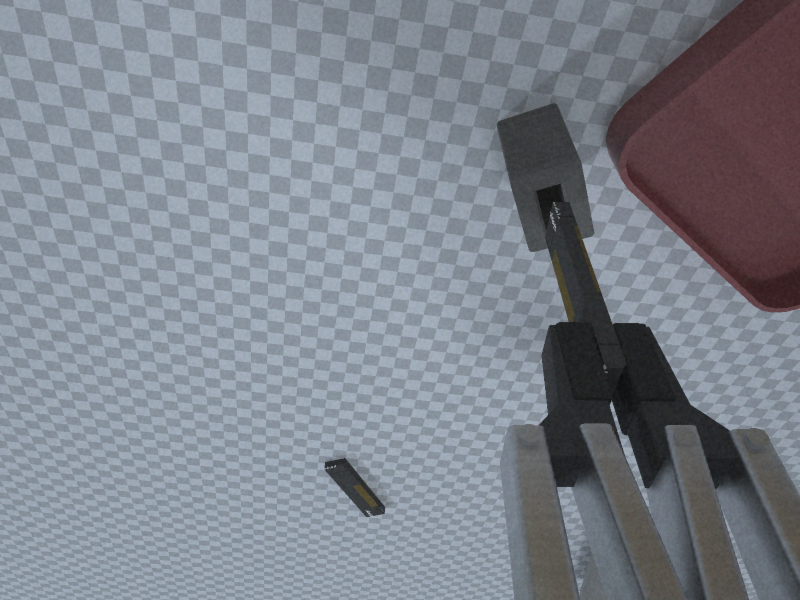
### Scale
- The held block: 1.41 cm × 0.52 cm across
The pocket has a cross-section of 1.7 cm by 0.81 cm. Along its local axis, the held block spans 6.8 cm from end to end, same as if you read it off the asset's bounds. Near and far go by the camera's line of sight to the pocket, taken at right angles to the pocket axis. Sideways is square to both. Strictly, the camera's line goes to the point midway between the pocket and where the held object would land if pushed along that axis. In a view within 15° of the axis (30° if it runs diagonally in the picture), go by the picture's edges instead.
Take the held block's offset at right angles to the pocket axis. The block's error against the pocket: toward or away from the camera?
Toward
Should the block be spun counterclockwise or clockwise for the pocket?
Counterclockwise
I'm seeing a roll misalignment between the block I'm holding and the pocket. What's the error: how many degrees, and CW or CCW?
21° CW
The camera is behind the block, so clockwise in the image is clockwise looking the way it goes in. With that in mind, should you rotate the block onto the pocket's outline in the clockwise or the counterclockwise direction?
Rotate it in the counterclockwise direction.
